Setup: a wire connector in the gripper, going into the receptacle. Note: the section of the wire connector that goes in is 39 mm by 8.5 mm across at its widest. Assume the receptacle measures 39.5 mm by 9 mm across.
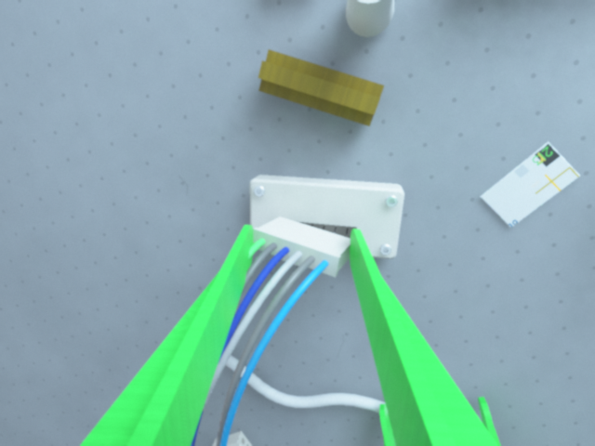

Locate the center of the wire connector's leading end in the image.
(314,235)
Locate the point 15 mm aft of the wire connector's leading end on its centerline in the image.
(300,245)
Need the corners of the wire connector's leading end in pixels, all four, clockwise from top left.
(280,216), (354,239), (351,256), (278,232)
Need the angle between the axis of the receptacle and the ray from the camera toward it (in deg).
21
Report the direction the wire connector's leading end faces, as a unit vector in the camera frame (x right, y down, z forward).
[0.44, -0.27, 0.86]
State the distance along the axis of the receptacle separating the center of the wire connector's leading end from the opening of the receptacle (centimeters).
0.54
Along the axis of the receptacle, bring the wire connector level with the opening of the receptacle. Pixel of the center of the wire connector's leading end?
(315,231)
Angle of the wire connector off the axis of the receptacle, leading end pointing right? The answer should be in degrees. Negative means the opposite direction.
15
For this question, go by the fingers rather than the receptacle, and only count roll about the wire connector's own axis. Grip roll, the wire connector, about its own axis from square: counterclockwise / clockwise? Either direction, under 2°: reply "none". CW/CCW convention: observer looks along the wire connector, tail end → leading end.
Clockwise
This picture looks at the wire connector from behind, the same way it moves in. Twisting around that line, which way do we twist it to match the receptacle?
Counterclockwise.
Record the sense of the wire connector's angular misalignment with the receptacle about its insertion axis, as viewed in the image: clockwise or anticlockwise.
clockwise
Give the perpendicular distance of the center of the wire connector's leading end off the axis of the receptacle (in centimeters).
0.00
